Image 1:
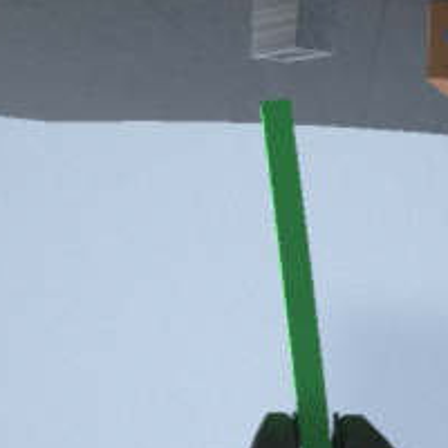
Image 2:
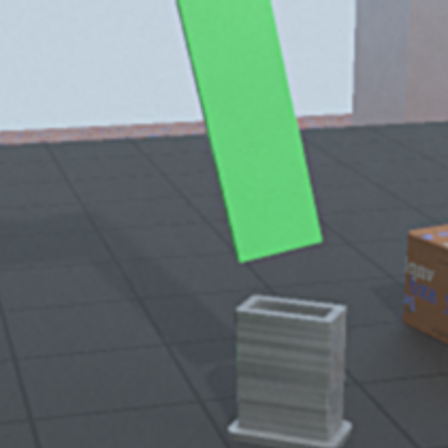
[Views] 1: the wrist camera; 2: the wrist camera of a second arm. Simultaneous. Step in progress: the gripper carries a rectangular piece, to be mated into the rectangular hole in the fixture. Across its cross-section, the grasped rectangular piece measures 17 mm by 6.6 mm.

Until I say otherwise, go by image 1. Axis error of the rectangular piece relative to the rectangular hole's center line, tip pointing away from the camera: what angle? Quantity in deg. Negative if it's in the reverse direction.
11

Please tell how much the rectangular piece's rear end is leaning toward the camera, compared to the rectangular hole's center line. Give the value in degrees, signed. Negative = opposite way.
11

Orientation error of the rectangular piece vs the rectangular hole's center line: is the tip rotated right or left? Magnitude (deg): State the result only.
left, 9°

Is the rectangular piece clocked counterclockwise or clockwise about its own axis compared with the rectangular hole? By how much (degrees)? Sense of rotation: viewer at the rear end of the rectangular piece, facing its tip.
counterclockwise, 30°

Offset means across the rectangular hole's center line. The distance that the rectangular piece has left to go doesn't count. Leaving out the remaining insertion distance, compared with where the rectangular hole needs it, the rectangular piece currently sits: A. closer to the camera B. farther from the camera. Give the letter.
A

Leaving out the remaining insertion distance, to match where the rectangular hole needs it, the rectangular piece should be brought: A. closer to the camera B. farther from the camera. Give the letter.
B
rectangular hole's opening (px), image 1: (291, 55)
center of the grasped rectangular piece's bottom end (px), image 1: (275, 109)
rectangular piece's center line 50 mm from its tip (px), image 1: (301, 320)
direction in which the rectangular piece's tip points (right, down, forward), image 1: [-0.12, -0.99, -0.10]
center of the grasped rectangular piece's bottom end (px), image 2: (278, 249)
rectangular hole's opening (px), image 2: (291, 308)
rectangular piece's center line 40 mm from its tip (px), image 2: (232, 43)
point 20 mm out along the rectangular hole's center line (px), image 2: (292, 213)
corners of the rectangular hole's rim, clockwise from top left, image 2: (247, 308), (259, 298), (335, 308), (324, 318)
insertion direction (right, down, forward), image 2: [0.00, 0.88, 0.48]
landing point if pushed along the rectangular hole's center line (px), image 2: (278, 314)
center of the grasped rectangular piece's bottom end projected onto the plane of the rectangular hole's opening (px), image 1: (277, 52)
